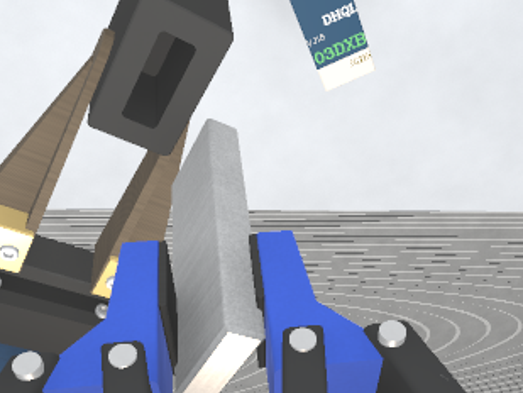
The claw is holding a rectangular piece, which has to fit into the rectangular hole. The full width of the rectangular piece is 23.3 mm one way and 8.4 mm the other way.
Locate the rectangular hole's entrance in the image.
(157, 82)
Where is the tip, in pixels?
(203, 157)
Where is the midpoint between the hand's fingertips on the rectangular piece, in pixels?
(212, 276)
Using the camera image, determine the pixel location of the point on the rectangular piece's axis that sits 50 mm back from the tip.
(213, 304)
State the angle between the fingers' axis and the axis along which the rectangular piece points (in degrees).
1°
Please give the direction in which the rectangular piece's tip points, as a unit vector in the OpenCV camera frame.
[-0.12, -0.74, 0.66]
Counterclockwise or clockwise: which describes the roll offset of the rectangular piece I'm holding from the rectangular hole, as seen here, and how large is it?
Counterclockwise, 2°.
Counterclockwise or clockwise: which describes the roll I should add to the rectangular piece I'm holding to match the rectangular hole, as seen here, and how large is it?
Clockwise, 2°.
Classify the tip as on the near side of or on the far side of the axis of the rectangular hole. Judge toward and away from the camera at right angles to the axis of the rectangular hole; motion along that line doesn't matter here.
far side
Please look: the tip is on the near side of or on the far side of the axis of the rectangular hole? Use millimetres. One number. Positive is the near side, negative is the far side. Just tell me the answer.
-20.6
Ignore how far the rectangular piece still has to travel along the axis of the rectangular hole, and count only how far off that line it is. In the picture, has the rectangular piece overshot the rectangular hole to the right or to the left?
It has overshot to the right.
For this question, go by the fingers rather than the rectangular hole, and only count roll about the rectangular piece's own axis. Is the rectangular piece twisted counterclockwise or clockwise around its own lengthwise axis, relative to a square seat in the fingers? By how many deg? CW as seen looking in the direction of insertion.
clockwise, 29°
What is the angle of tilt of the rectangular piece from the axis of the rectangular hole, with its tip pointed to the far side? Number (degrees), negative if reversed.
0
